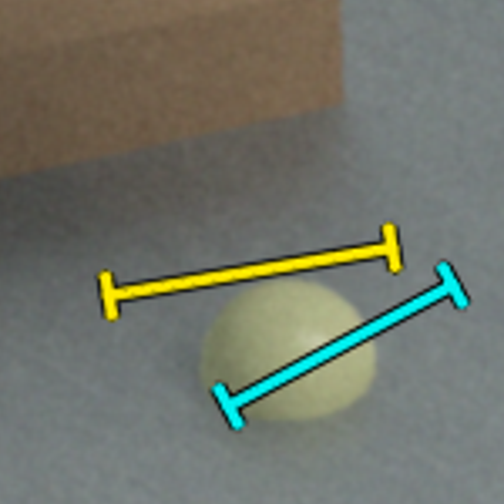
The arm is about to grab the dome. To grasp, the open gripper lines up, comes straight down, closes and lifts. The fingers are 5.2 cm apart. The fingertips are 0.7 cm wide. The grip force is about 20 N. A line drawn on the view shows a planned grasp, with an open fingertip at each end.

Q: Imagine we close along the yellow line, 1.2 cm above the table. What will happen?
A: The fingers miss it, and close on air.
